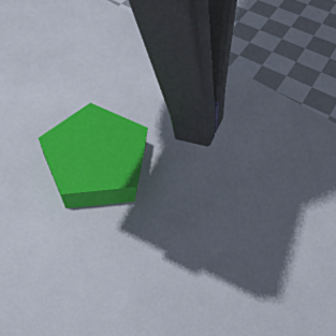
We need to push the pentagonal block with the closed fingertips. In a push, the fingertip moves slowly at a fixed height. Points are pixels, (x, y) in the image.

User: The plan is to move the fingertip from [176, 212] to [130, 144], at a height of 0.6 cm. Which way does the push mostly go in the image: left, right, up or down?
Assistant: up

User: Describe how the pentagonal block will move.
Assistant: It slides, and turns counterclockwise by about 20° (seen from above).
